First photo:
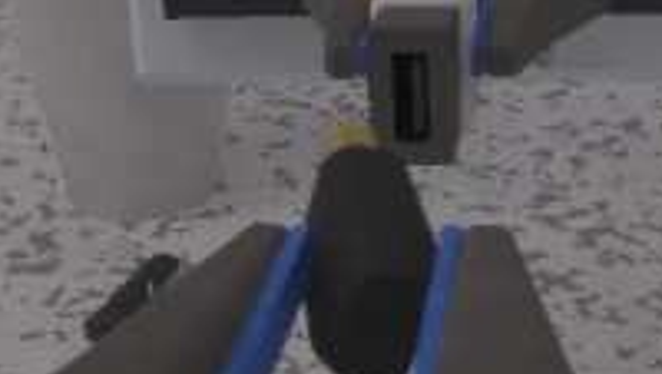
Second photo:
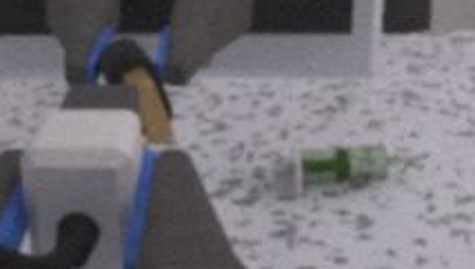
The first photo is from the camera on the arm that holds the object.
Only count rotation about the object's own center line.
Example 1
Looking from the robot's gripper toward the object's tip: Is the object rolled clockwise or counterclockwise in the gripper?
clockwise

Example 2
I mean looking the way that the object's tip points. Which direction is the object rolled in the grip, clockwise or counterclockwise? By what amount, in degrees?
20° clockwise
